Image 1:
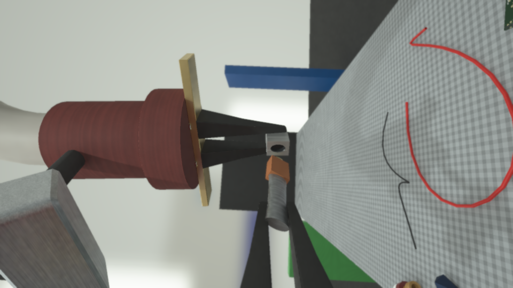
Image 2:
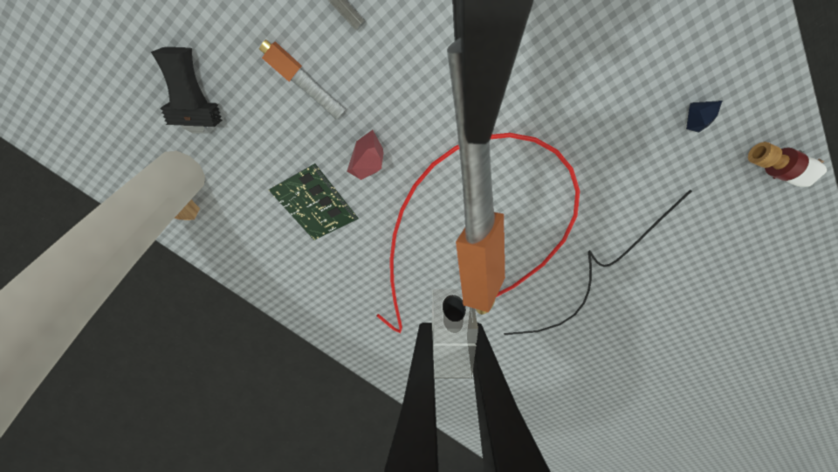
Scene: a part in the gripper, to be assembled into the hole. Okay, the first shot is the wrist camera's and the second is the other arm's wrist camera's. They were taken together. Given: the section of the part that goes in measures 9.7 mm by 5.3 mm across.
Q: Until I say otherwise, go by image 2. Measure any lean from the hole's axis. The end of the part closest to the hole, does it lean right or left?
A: It leans right.

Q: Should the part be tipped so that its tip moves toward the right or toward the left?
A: Its tip should move toward the left.

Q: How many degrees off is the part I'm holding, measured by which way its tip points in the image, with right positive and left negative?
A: 8°

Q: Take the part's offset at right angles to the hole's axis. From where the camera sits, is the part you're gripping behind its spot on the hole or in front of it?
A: Behind

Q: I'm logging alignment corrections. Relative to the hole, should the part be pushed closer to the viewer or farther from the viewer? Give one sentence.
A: It should be pushed closer to the viewer.

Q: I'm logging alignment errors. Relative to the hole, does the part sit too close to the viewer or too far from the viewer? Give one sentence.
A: It sits too far from the viewer.

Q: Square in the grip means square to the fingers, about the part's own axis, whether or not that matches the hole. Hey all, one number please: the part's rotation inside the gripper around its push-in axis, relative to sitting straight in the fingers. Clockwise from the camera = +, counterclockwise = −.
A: 29°

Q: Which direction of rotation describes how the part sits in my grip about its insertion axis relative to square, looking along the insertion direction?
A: Clockwise

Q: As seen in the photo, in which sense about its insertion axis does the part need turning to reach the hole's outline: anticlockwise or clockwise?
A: anticlockwise

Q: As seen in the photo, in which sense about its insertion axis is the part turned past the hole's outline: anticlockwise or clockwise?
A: clockwise

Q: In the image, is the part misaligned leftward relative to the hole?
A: No

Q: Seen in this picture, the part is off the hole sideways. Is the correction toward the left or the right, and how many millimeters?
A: Toward the left, 9.4 mm

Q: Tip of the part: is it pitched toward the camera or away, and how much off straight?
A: Away, 6°
